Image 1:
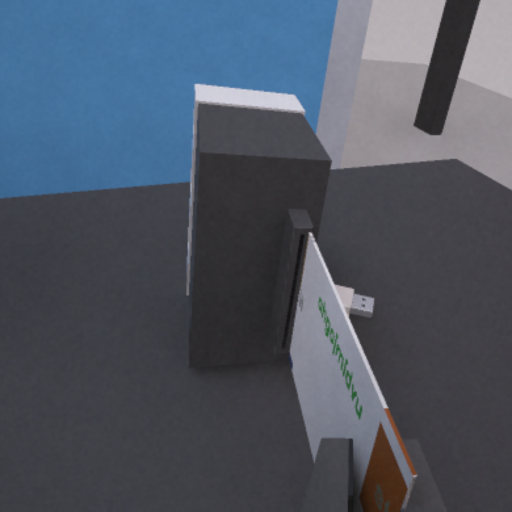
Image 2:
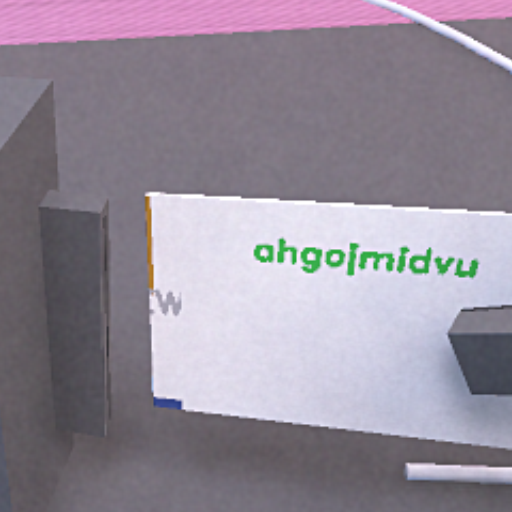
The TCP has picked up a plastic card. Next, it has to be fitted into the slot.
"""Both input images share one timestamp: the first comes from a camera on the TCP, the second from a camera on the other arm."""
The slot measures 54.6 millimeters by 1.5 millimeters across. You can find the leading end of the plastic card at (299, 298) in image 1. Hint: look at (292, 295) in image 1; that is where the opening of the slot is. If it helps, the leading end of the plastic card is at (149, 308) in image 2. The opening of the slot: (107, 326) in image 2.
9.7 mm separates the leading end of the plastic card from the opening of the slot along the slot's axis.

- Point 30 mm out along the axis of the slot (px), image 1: (309, 354)
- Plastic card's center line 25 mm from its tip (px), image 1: (314, 348)
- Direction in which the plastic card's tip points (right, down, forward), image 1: [-0.29, -0.43, 0.85]
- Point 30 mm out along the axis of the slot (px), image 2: (241, 344)
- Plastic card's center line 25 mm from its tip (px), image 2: (266, 318)
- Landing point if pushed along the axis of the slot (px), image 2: (106, 302)
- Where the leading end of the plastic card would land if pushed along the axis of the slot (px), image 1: (294, 281)
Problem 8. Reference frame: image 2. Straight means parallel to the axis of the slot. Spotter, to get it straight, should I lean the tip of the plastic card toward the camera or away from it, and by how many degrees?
Toward the camera, 2°
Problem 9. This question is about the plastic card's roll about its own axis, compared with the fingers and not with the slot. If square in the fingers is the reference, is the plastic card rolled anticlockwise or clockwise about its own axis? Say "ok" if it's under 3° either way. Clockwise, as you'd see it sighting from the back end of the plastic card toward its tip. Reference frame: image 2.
Clockwise
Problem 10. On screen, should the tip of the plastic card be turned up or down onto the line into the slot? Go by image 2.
up
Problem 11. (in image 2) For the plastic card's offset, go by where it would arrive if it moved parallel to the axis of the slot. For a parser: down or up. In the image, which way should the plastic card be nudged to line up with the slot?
down
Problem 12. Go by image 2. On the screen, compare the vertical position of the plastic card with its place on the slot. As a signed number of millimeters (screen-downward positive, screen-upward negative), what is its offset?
-5 mm
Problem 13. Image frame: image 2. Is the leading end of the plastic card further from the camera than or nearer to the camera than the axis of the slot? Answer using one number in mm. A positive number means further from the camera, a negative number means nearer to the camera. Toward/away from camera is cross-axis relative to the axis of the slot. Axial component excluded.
-4
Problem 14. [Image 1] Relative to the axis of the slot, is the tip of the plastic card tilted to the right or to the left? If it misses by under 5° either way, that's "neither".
neither
